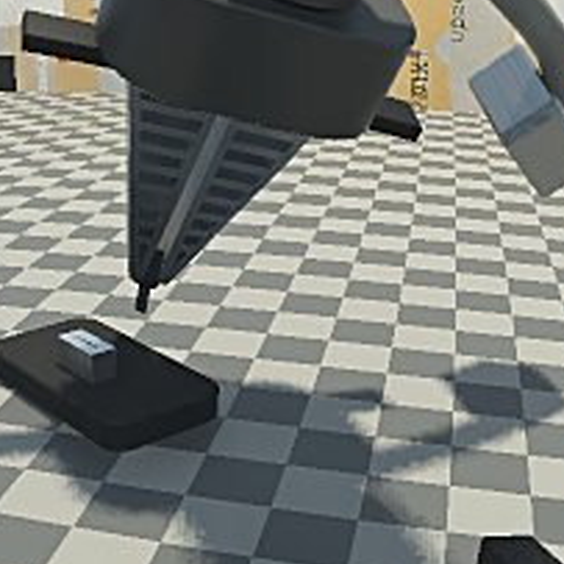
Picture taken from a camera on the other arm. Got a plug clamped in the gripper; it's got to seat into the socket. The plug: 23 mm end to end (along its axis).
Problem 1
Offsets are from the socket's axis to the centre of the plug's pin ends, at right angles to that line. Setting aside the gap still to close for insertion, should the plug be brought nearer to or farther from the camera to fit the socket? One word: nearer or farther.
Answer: nearer

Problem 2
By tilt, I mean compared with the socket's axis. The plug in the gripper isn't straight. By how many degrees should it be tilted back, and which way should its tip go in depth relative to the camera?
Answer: 14.7°, tip away from the camera

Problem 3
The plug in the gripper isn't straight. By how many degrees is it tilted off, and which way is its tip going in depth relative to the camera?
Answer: 14.7°, tip toward the camera

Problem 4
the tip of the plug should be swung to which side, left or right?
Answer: right

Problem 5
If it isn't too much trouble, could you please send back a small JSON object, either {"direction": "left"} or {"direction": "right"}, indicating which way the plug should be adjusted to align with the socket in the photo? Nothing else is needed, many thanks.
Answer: {"direction": "left"}
